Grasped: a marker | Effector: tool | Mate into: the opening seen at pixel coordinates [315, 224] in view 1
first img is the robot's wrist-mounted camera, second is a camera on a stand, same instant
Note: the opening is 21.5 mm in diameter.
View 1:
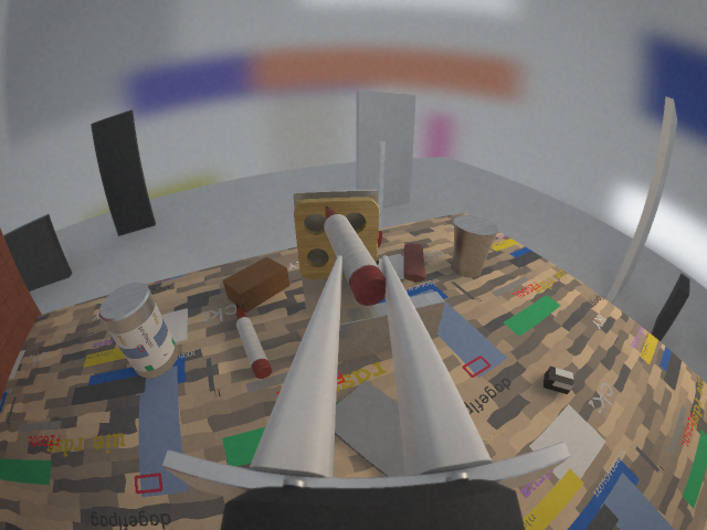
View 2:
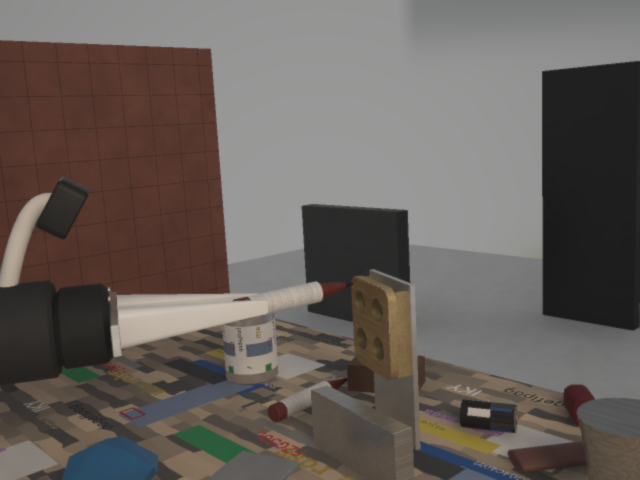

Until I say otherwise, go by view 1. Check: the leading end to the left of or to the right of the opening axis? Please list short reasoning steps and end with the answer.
Leading end at (326, 206), opening at (315, 224)
Gap along the axis ≈ 11.0 mm
Pushed straight in, it lands at (326, 202)
Its miss has a component of 9.5 px to the right
Scale that way ≈ 1.11 px/mm
Offset = 9.5 / 1.11 = 8.6 mm
Answer: Right
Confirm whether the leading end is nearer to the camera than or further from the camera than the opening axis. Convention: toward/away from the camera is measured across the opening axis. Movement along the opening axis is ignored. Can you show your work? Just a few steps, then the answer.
View 1: leading end at (326, 206), opening at (315, 224)
View 2: leading end at (352, 283), opening at (360, 301)
Let g be the gap along the axis, d the offset away from view 1's camera, and s the offset to the right in view 1
s ≈ 8.5 mm
In view 1 it looks -15.9 mm out along the axis: 0.41 g + 0.91 d - 0.04 s = -15.9
In view 2 it looks 3.7 mm out along the axis: 0.92 g + 0.15 d - 0.37 s = 3.7
Solving: g = 11.0 mm, d = -22.1 mm
Answer: Nearer
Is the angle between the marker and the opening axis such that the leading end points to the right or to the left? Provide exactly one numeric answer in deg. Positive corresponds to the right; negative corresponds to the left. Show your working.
Leading end at (326, 206)
50 mm back along its center line: (340, 232)
If it were straight, that would be at (325, 232)
The difference has a component of 14.5 px to the right
At about 1.45 px/mm, that's 14.5 / 1.45 = 10.0 mm
Its tail end leans asin(10.0 / 50) = 12° that way, so its leading end points to the left
Answer: -12
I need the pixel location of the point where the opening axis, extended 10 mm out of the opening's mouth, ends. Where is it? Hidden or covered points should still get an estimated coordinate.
(314, 229)
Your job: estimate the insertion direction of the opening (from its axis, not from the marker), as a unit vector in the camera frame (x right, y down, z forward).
[-0.08, -0.53, 0.84]
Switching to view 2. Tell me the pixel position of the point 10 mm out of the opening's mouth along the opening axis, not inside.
(350, 303)
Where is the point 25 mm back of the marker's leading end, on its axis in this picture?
(330, 288)
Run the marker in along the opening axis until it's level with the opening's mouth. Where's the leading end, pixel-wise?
(363, 281)
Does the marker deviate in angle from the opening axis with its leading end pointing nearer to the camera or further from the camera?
Further
